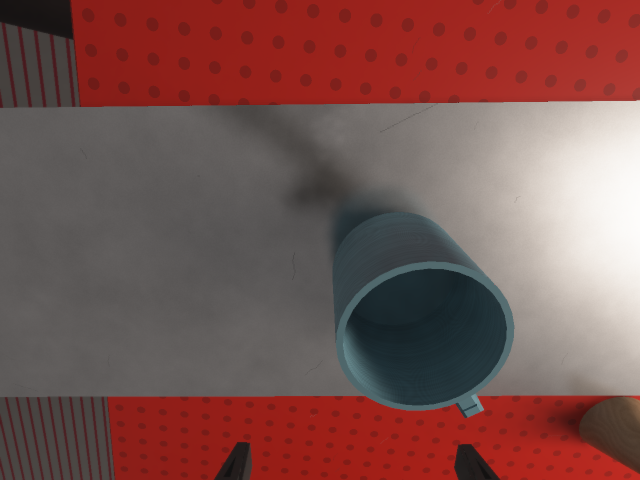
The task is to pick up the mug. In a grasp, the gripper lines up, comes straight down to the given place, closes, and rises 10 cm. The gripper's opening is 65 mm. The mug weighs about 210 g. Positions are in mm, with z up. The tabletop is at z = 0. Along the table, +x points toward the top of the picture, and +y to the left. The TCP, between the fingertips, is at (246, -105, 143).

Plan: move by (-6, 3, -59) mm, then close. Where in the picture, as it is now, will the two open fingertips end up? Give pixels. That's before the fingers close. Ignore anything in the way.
(268, 352) and (405, 353)

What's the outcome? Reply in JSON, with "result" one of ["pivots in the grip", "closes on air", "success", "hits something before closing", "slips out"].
{"result": "closes on air"}

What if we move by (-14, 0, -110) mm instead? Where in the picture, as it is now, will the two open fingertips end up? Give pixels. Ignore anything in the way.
(285, 310) and (392, 310)
